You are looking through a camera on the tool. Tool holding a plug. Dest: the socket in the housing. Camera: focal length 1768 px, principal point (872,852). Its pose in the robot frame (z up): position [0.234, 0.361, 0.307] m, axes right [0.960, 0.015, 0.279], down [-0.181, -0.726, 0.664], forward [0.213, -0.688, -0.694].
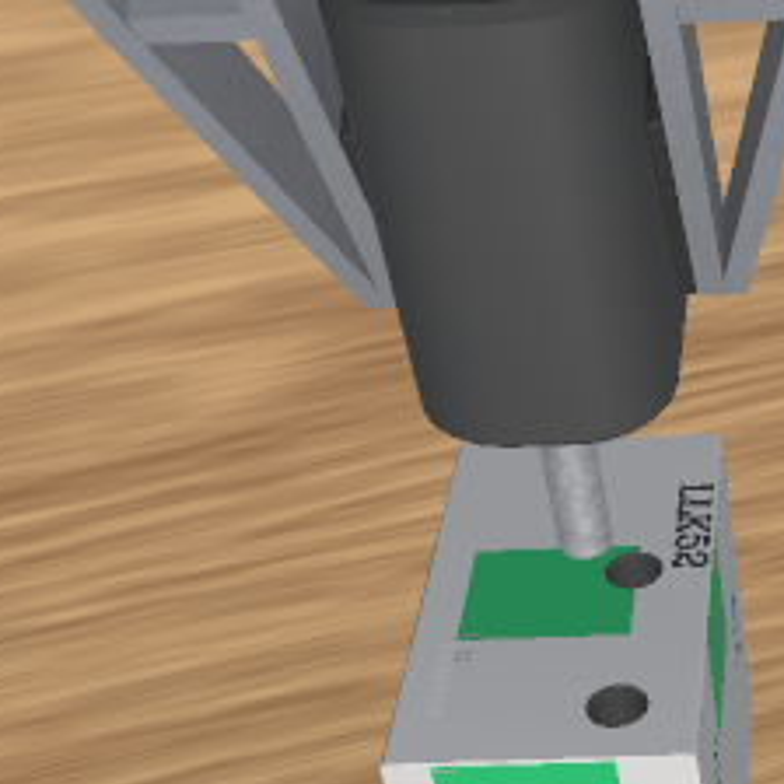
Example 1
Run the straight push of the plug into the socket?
Yes. It's lined up and straight, so push it straight in.
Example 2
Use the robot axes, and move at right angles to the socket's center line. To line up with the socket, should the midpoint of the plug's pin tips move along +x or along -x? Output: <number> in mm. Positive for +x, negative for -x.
0.0
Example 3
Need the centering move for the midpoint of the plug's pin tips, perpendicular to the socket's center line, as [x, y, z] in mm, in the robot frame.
[0.0, 0.0, 0.0]
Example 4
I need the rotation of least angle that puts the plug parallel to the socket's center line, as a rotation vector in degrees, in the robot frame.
[0, 0, 0]
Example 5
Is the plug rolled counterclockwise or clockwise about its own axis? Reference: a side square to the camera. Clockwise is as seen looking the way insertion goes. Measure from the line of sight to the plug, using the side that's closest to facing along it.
clockwise
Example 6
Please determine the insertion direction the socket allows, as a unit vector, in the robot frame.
[0.07, -1.00, -0.06]
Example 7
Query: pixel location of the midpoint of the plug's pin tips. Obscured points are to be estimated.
(597,476)
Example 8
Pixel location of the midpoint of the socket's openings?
(625,635)
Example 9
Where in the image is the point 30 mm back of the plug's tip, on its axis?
(536,132)
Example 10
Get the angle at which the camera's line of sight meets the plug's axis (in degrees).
55.2°
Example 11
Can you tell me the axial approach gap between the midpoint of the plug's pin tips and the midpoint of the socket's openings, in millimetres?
17.6 mm
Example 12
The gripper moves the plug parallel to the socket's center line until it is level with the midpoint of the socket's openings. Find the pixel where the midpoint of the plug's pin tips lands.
(625,635)
